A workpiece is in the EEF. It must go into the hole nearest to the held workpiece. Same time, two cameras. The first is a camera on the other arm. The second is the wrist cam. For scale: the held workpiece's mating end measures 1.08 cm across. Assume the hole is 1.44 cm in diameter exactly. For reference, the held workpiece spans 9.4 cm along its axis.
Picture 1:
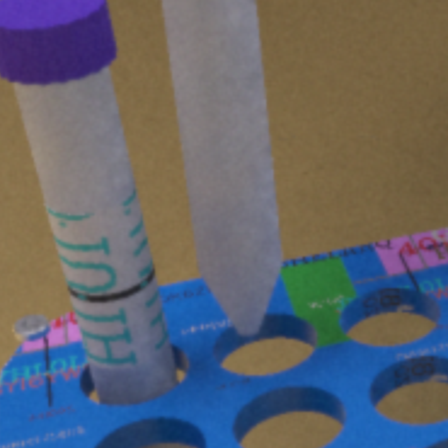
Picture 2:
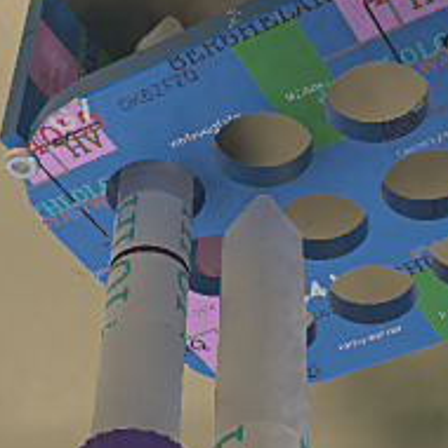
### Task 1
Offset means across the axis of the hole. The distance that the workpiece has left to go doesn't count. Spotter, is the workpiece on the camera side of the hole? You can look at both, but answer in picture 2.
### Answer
No
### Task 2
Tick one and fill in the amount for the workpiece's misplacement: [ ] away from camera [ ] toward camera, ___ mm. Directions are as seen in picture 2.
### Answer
Away from camera, 4.6 mm
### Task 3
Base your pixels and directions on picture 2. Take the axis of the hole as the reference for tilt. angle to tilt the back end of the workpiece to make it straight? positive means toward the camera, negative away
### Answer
-8°
